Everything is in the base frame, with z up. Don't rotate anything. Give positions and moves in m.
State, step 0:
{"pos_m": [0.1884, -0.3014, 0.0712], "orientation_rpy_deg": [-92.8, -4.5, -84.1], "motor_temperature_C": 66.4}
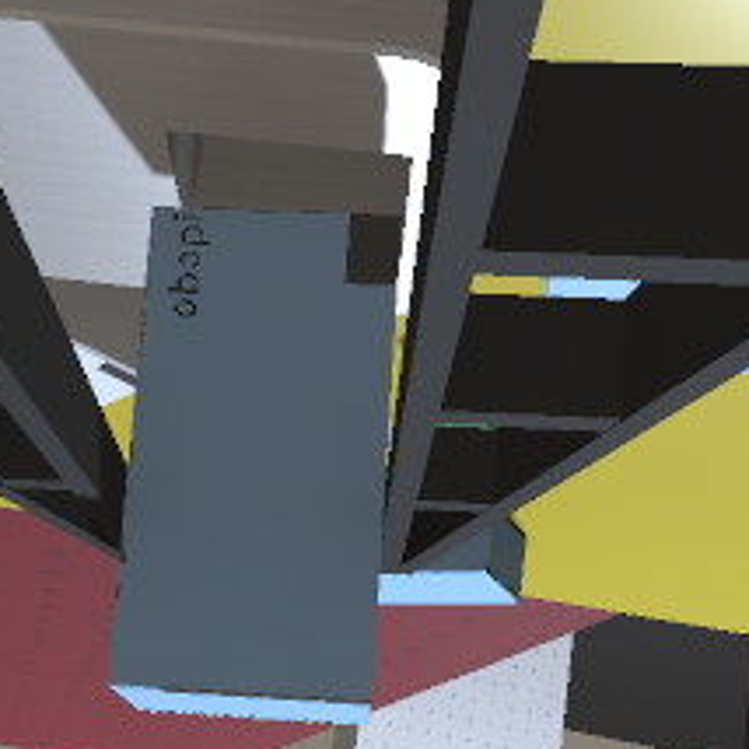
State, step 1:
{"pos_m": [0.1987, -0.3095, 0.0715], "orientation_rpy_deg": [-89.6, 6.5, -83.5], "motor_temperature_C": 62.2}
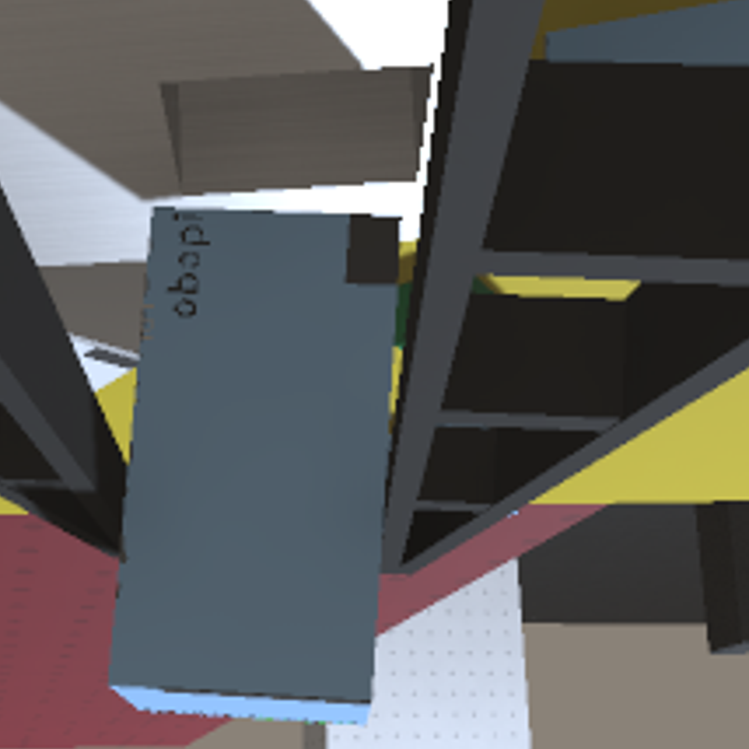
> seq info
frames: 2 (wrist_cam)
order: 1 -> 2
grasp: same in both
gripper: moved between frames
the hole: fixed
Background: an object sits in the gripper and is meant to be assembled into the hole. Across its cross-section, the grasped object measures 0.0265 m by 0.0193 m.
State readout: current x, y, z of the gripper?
[0.1987, -0.3095, 0.0715]
